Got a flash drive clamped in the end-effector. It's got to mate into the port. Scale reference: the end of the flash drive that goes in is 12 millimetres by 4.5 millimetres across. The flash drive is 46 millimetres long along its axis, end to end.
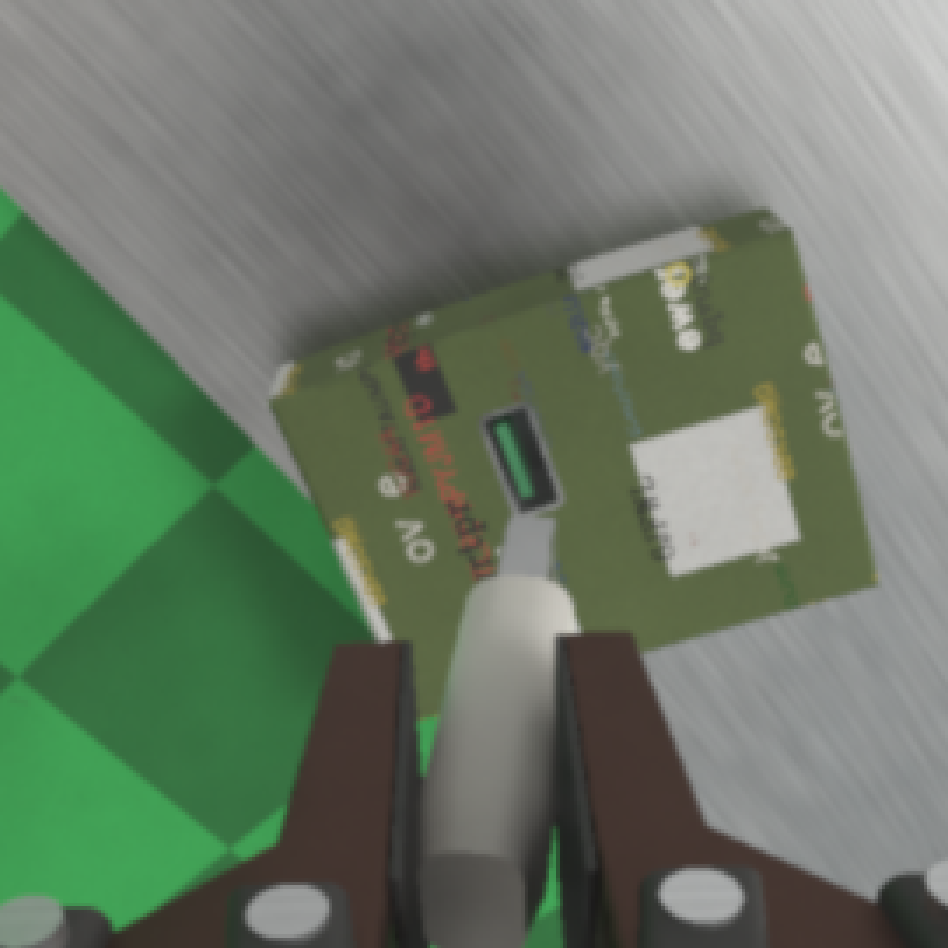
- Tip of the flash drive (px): (534, 568)
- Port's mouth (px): (522, 461)
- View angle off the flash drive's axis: 32 degrees
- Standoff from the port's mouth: 28 mm
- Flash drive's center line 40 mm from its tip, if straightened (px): (563, 808)
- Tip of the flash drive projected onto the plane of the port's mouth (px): (519, 462)
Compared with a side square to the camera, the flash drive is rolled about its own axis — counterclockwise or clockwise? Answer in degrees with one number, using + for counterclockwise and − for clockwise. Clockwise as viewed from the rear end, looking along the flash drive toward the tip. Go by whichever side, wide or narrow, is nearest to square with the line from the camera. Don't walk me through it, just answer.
+10
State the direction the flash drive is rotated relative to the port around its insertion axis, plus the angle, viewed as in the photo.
clockwise, 17°
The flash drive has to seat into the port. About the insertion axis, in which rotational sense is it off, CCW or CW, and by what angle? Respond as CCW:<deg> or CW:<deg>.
CW:17
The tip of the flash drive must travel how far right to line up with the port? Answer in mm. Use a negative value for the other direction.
0
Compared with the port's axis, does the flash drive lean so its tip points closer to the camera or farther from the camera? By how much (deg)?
Closer, 5 degrees
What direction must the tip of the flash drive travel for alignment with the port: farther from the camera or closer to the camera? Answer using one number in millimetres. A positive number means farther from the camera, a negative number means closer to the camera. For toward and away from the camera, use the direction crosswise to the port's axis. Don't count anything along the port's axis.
0
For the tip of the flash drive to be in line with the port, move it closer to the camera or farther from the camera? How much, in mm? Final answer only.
0 mm
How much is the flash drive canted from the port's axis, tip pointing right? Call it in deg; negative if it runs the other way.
+9
